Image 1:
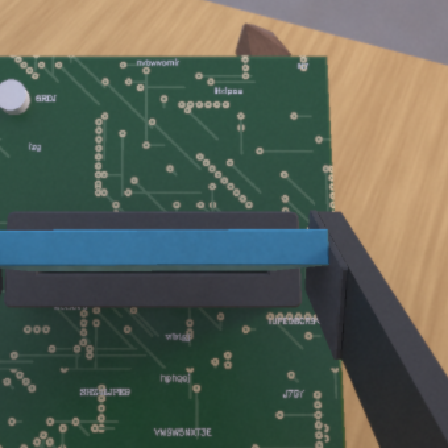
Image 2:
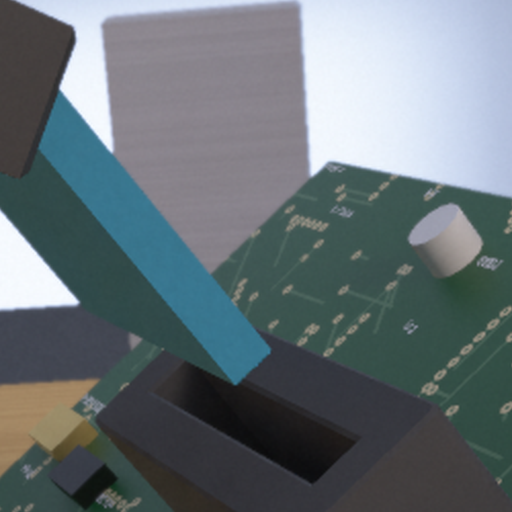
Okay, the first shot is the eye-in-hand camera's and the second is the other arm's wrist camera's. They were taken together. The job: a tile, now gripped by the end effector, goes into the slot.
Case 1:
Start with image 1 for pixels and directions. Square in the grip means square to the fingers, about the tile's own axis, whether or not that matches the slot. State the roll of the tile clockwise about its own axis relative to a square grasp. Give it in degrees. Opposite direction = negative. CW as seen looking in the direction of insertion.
0

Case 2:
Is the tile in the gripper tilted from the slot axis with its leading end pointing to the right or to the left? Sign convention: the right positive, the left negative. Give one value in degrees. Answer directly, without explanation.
0

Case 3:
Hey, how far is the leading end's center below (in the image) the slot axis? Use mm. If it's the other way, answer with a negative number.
0.2

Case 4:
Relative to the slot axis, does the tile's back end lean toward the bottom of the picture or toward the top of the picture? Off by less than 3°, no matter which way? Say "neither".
neither
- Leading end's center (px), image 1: [153, 258]
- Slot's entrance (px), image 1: [152, 259]
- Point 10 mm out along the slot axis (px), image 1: [153, 257]
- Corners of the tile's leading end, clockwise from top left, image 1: [32, 246], [273, 245], [274, 270], [32, 271]
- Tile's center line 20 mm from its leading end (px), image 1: [153, 254]
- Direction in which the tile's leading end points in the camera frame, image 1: [0.00, 0.20, 0.98]
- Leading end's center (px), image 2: [170, 330]
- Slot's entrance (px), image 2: [242, 412]
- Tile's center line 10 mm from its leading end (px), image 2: [100, 245]
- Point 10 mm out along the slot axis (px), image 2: [176, 332]
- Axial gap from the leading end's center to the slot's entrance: 10.5 mm
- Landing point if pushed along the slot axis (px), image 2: [240, 414]
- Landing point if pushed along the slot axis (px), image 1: [152, 260]
